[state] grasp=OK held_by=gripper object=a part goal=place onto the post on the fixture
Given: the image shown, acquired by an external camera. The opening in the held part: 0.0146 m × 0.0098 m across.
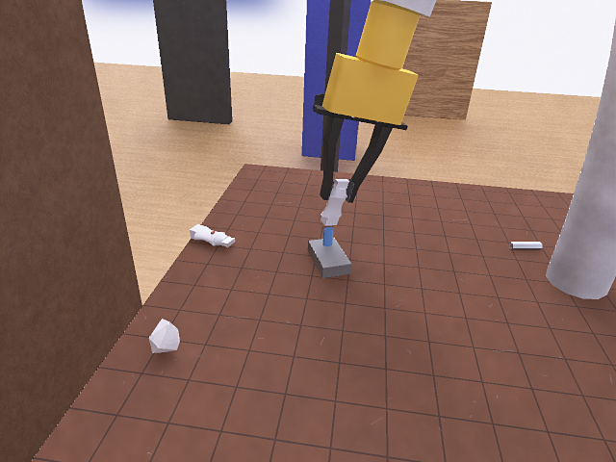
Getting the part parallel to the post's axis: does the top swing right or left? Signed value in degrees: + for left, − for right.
12
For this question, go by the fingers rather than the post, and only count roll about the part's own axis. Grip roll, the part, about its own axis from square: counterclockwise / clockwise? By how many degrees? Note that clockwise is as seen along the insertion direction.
Can't tell exactly from this view: somewhere between 2° counterclockwise and 35° counterclockwise. I'd look again from closer, or from another side.
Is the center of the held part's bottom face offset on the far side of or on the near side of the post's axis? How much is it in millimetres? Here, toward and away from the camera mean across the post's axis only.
Unclear from this view: probably between 4.0 mm to the near side and 8.0 mm to the far side. I'd look again from closer, or from another side.
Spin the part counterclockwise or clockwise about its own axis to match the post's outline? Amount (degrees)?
Can't tell exactly from this view: somewhere between 35° clockwise and 2° clockwise. I'd look again from closer, or from another side.
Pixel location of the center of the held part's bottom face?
(328, 222)
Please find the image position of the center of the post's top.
(328, 228)
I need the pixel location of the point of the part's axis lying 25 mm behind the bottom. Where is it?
(333, 207)
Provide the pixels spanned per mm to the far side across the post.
0.4
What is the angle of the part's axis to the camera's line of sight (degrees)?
61
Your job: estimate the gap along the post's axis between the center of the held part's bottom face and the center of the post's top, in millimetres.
8.7
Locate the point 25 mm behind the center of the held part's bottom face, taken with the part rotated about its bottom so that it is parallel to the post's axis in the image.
(329, 206)
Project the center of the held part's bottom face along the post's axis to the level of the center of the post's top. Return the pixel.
(328, 228)
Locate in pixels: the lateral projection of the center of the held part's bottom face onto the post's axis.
(329, 223)
